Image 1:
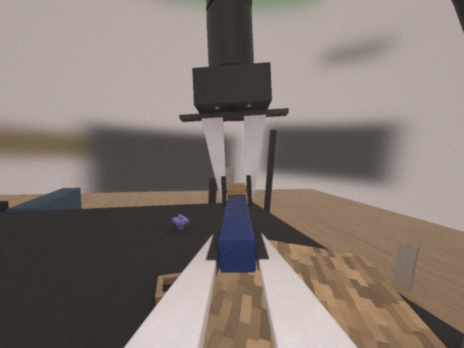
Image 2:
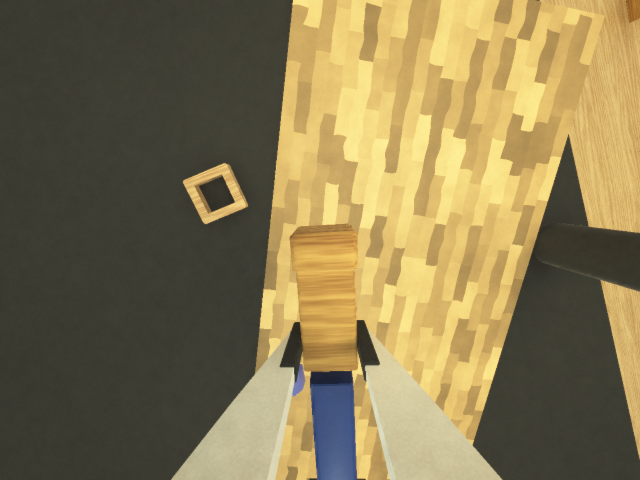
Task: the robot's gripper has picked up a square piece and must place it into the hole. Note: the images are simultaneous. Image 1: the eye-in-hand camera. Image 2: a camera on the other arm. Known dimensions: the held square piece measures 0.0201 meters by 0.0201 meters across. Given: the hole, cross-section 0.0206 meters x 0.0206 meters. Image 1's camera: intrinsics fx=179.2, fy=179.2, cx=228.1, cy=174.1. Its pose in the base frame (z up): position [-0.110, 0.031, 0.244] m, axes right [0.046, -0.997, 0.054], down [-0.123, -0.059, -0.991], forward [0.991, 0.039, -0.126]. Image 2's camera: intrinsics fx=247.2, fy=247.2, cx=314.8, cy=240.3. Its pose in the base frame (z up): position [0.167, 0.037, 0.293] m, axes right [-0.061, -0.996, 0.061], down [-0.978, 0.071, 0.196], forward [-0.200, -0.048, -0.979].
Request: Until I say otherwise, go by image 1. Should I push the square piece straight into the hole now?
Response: Yes. It's lined up and straight, so push it straight in.

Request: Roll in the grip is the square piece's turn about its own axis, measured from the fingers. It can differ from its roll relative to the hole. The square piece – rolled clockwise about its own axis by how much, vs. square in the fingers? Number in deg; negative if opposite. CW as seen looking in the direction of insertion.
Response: 0.0
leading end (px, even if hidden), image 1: (237, 205)
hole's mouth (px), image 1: (237, 203)
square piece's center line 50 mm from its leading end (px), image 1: (237, 222)
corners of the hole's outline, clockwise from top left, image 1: (227, 194), (245, 194), (246, 211), (228, 212)
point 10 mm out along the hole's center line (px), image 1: (237, 205)
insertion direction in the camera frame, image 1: [0.05, -0.11, 0.99]
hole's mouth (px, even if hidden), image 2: (330, 354)
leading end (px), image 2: (331, 369)
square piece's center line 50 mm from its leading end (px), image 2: (335, 452)
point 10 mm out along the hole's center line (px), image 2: (331, 372)
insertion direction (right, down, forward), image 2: [-0.06, -0.98, -0.18]
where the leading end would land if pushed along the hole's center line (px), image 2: (330, 354)
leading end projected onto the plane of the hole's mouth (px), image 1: (237, 203)
